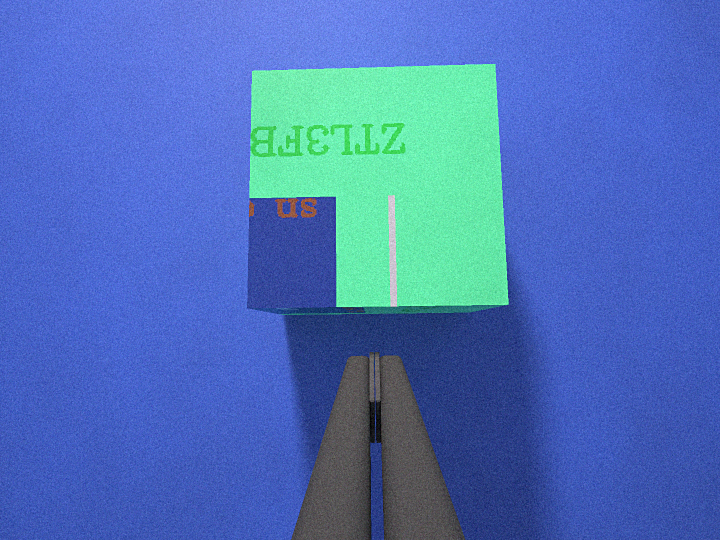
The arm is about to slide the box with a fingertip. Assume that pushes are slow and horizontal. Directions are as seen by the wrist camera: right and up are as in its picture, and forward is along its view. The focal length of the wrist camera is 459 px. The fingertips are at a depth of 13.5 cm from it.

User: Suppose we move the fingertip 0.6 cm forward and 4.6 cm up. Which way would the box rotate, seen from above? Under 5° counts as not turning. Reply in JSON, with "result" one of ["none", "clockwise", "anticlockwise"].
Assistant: {"result": "none"}

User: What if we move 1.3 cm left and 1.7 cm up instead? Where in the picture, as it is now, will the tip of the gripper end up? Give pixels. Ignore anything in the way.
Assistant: (329, 314)
